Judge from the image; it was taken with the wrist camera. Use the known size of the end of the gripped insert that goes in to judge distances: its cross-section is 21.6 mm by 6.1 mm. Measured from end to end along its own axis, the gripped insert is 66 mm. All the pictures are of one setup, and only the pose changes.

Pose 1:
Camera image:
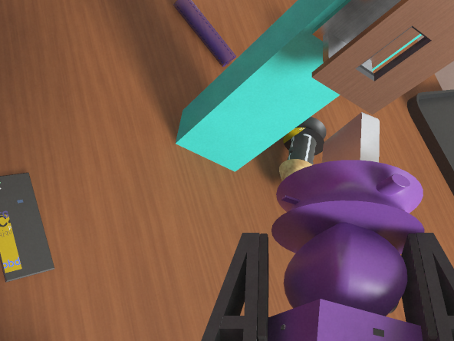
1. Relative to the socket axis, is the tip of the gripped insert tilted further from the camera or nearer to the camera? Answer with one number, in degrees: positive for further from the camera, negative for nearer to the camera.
-6
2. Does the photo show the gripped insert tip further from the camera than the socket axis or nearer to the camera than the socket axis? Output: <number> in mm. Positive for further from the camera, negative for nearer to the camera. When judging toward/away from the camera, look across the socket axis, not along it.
4.4
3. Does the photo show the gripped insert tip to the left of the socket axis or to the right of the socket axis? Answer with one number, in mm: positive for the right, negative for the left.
-15.1
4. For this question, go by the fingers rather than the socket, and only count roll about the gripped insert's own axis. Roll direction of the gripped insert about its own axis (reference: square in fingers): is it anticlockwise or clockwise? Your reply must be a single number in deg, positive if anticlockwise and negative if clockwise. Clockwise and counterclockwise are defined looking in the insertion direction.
-27
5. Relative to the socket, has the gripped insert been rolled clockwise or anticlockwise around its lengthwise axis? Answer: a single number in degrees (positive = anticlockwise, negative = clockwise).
11
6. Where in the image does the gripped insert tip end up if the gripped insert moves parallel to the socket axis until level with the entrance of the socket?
(347, 69)

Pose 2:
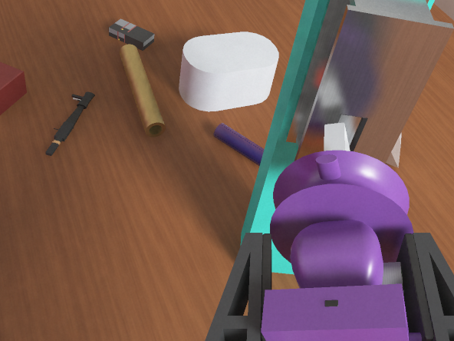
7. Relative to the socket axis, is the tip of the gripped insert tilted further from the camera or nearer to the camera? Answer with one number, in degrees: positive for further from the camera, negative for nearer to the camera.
0
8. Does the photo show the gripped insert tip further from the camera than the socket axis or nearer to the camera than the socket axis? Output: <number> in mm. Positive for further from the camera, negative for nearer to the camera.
-2.5
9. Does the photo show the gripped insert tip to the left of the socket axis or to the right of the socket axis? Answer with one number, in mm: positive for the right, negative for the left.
-1.0
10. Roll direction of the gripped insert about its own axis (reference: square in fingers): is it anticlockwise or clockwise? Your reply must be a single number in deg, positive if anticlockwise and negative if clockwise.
13
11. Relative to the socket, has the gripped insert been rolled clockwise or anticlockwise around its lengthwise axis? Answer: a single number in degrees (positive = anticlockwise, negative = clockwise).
25
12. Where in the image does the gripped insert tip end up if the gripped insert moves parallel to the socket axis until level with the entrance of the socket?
(338, 138)

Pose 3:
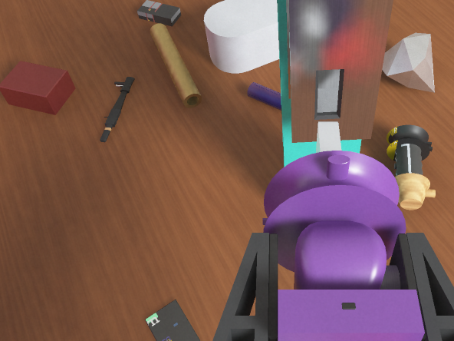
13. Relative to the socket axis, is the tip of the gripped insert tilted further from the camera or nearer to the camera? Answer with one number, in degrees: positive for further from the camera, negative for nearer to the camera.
4
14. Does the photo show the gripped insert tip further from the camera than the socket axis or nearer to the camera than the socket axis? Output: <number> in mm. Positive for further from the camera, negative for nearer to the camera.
0.1
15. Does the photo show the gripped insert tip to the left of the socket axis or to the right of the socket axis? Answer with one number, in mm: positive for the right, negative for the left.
-3.0
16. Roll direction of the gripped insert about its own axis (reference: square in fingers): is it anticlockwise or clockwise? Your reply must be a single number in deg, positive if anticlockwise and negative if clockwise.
0
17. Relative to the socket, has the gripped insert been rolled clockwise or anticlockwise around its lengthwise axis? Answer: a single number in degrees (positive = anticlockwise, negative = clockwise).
-2
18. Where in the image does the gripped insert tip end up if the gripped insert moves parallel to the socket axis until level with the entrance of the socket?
(319, 97)

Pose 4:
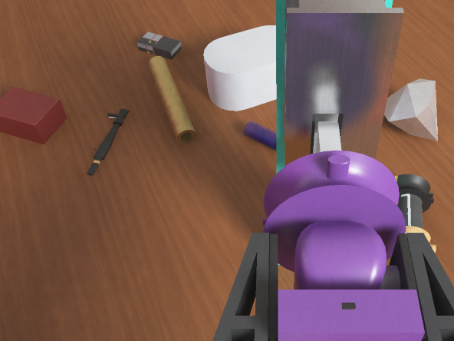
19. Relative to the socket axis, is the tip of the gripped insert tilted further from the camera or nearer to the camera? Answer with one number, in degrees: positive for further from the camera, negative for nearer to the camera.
0
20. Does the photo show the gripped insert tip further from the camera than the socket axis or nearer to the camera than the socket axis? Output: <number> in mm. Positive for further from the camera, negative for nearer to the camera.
0.0
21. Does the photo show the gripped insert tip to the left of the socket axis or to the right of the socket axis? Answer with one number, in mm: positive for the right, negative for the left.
0.0
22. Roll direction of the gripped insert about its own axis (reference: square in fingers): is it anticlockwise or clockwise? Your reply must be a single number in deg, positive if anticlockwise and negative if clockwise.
0
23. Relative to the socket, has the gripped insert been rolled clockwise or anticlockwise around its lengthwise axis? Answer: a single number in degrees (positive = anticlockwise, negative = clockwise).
0
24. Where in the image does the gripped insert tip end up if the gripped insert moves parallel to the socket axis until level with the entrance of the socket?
(325, 141)

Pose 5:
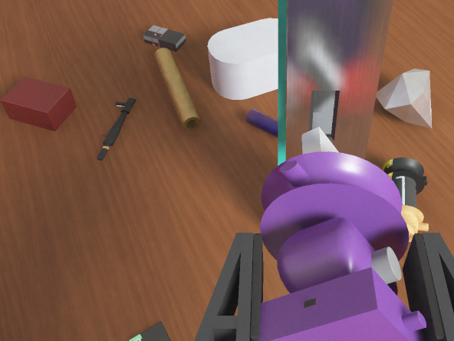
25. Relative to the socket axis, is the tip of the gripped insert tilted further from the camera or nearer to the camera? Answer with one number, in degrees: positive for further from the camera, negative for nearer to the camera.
4
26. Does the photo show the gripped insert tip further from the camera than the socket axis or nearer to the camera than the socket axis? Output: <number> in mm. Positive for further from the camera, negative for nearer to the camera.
-2.4
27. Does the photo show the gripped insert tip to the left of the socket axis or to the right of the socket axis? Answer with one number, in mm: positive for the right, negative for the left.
0.2
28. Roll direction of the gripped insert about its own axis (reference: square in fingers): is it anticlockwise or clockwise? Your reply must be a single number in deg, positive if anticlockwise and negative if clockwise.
32
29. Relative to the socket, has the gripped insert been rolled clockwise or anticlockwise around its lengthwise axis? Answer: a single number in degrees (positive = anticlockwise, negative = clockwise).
32
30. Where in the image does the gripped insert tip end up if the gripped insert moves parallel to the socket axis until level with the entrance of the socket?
(323, 112)

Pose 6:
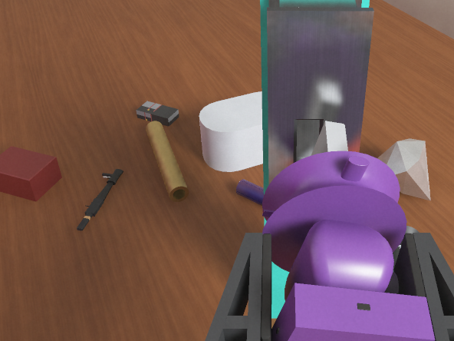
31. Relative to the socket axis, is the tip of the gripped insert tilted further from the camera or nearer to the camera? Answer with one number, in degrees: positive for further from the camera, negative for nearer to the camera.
-12
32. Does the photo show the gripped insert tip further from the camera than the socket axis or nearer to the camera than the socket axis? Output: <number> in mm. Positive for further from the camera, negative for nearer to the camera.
-4.6
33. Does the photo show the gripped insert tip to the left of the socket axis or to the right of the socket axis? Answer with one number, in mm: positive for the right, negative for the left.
5.7
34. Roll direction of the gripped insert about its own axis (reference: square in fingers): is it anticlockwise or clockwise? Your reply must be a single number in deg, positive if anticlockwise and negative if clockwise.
-13
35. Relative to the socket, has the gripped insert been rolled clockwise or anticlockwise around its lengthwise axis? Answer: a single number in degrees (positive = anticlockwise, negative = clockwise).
-13
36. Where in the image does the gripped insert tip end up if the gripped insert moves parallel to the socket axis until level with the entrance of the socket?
(324, 137)

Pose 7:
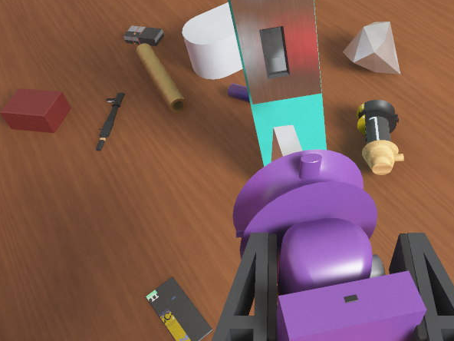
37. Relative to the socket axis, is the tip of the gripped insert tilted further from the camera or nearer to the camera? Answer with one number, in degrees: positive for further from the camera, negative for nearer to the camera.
0
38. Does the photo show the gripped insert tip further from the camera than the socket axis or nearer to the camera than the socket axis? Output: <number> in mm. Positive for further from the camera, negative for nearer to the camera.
-3.7
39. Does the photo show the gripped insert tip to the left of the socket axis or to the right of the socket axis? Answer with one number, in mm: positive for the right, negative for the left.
-3.3
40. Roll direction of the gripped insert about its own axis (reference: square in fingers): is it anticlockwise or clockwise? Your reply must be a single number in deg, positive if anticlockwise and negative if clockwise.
-3
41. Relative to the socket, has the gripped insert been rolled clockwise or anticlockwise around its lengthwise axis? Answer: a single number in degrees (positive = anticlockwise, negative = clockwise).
-10
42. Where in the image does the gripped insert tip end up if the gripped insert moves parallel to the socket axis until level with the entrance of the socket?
(265, 47)

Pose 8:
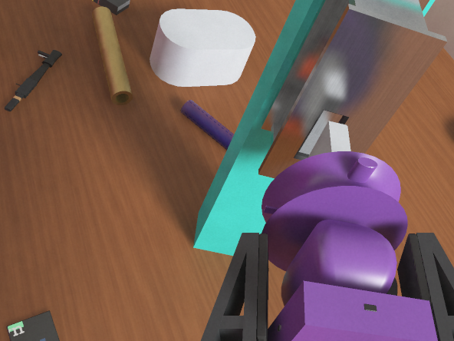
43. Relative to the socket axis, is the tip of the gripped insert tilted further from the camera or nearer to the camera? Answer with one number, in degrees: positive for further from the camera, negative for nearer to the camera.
-1
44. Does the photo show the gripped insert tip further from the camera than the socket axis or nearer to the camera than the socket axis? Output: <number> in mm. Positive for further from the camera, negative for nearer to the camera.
-2.9
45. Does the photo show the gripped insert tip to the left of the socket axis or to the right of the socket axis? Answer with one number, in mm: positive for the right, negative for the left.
1.4
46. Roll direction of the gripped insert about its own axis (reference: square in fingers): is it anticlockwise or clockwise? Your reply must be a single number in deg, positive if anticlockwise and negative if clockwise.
-18
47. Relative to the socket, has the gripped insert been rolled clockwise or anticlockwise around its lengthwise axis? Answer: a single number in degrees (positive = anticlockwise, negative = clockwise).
2
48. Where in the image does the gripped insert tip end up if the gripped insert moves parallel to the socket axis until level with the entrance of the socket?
(324, 132)
